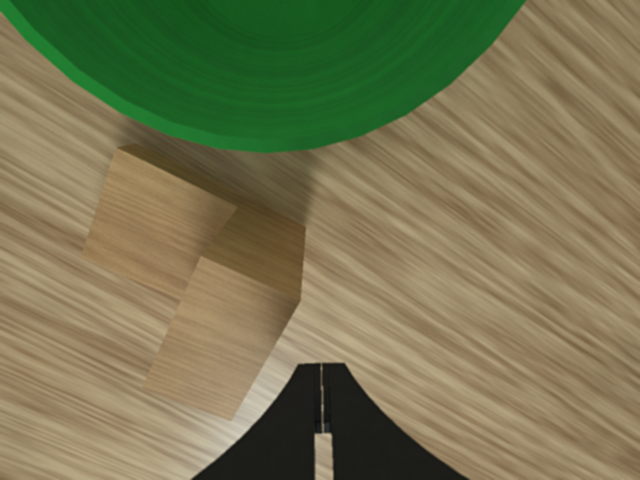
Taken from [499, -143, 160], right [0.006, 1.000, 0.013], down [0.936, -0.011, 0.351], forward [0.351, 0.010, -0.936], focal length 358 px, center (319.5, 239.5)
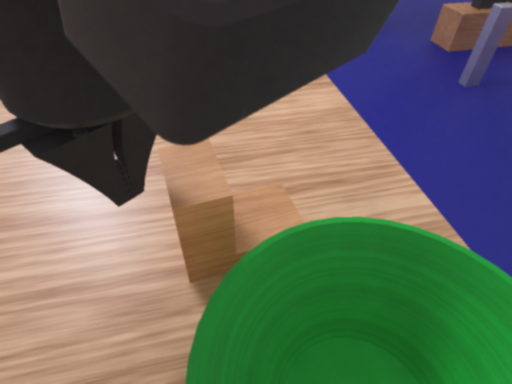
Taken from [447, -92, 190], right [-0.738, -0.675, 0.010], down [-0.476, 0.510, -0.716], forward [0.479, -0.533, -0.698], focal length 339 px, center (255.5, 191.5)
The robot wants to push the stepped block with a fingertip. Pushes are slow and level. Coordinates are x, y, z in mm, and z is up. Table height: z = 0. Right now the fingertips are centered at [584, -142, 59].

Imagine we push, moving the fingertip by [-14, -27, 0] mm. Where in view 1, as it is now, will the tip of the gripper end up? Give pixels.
[241, 333]

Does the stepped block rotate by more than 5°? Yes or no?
No
